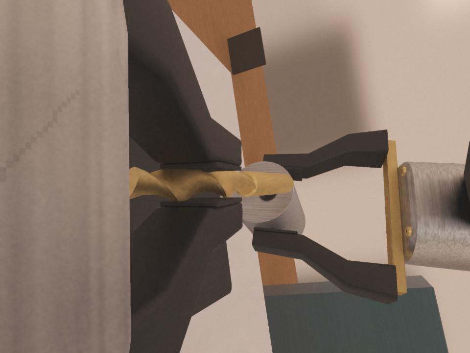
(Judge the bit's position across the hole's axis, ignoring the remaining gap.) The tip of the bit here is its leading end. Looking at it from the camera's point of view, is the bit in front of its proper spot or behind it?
front

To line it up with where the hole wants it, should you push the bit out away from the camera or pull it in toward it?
Push out

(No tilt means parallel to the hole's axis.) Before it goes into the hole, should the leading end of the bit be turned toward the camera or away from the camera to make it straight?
toward

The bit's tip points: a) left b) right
b

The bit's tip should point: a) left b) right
a

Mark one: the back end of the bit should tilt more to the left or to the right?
right

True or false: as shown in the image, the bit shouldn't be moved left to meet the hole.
False

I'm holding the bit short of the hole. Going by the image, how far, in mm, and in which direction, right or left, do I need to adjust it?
10.8 mm, left

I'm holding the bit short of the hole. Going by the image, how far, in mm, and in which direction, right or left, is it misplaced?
10.8 mm, right
